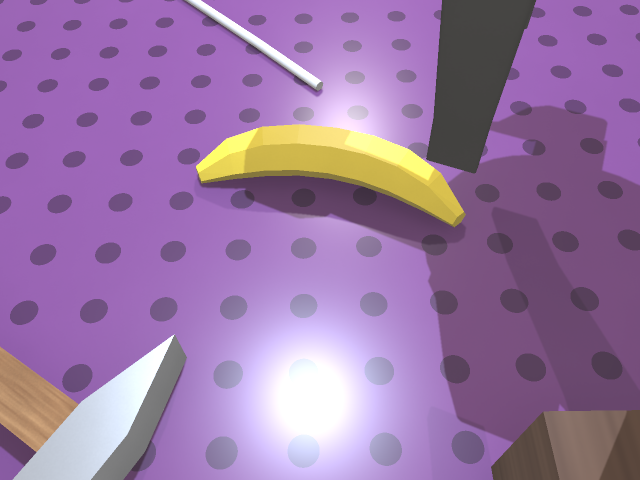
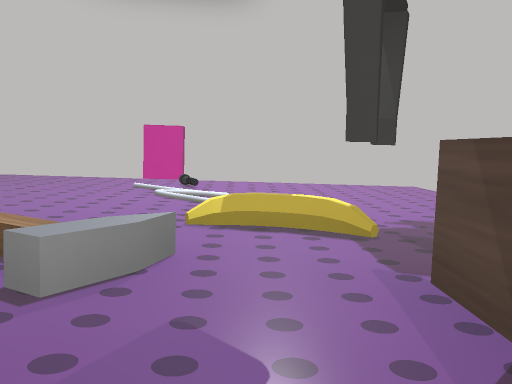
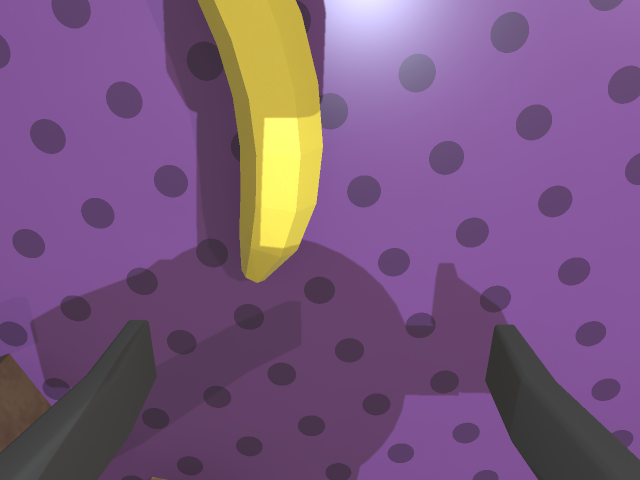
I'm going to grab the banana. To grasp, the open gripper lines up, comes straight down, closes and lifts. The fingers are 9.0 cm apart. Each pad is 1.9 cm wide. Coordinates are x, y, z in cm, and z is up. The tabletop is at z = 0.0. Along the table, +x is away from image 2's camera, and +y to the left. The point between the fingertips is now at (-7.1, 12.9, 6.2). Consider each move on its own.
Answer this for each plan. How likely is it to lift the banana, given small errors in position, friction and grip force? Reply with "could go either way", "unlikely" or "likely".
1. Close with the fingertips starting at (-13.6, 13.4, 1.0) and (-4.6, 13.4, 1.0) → unlikely
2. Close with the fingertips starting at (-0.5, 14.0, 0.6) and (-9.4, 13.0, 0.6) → unlikely
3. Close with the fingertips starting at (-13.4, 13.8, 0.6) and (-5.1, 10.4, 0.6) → unlikely
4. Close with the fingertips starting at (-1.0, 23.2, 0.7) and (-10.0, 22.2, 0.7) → likely
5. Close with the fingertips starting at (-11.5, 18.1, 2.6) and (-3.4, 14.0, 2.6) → unlikely
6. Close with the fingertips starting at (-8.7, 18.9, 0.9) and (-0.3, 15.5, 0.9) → likely
